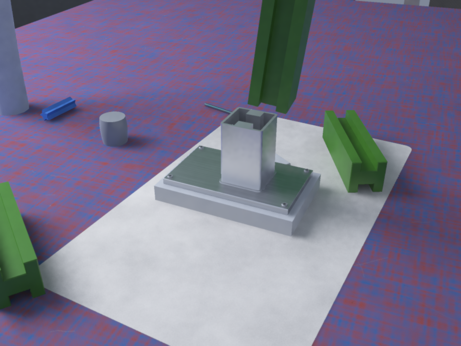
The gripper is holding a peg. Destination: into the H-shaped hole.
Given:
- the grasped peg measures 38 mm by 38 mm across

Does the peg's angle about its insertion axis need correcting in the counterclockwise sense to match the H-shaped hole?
No.
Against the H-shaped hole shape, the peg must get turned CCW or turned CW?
CW
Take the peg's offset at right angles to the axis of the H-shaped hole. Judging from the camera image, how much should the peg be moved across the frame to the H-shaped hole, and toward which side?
21.5 mm toward the left
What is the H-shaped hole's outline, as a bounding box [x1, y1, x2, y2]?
[223, 108, 274, 129]
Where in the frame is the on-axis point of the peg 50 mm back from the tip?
(280, 51)
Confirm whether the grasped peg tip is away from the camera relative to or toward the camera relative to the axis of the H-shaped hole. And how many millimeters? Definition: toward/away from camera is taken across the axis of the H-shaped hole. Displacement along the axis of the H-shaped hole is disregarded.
Unclear from this view: somewhere between 9.0 mm toward and 1.0 mm away. I'd look again from closer, or from another side.
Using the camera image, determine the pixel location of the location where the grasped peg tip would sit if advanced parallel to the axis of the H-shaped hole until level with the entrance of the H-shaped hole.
(271, 121)
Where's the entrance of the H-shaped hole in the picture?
(249, 118)
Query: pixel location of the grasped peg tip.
(272, 101)
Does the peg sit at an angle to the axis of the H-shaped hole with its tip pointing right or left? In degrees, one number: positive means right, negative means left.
-7
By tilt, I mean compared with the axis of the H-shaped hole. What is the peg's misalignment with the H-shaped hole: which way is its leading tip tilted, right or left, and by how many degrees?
Left, 7 degrees
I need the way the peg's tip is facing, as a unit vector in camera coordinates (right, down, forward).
[-0.11, 0.83, 0.55]
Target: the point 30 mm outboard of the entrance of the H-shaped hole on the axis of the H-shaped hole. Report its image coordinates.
(250, 90)
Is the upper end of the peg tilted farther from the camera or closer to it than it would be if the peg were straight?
closer
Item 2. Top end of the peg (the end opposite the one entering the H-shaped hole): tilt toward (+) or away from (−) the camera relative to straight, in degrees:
2°
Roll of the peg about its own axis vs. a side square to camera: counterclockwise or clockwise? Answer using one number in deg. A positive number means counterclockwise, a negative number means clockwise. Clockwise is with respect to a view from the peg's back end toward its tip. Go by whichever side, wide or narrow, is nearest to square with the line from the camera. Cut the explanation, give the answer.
-12
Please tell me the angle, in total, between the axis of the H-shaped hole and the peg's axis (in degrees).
7°
